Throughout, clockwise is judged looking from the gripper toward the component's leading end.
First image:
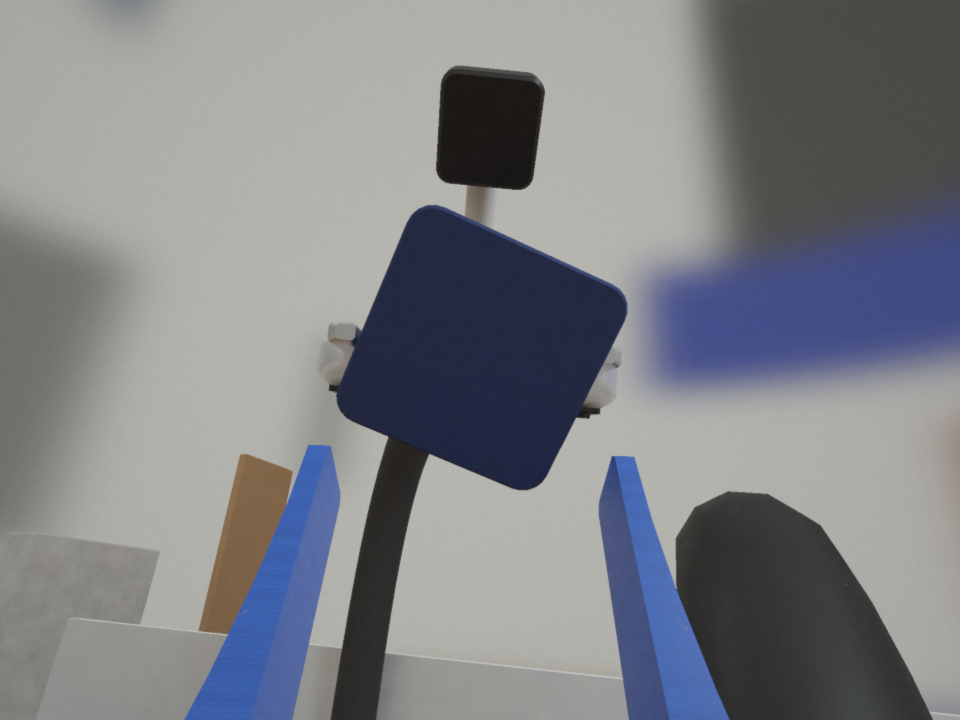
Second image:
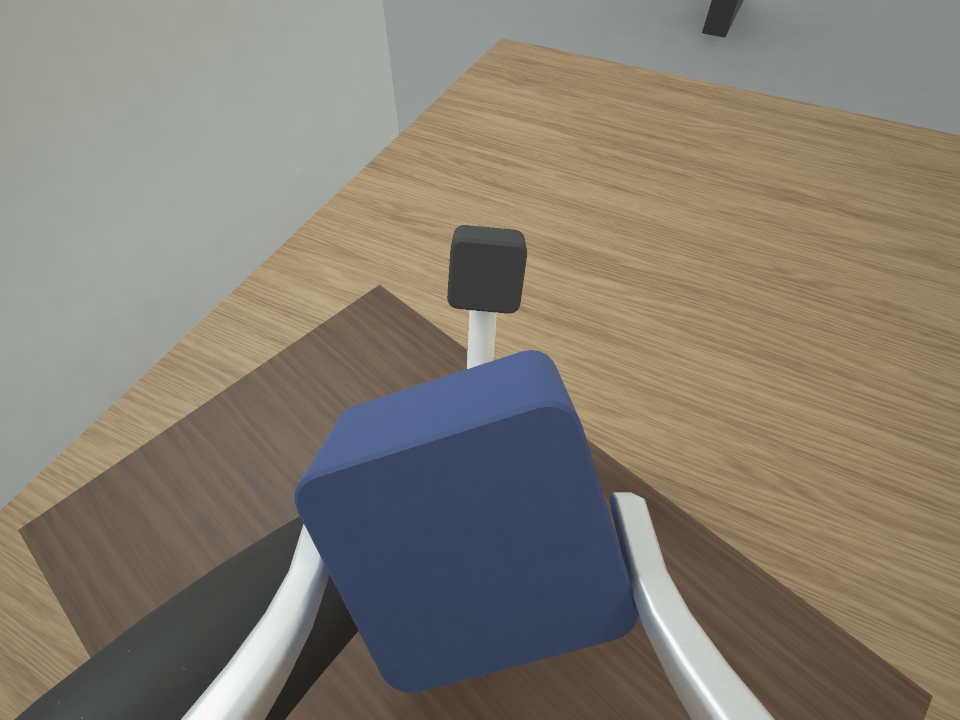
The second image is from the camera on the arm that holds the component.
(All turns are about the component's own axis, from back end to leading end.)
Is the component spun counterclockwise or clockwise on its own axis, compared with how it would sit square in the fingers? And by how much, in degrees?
Counterclockwise, 19 degrees

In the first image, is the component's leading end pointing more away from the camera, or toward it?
Toward

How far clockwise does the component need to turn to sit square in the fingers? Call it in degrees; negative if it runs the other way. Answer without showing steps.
19

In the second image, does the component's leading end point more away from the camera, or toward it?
Away
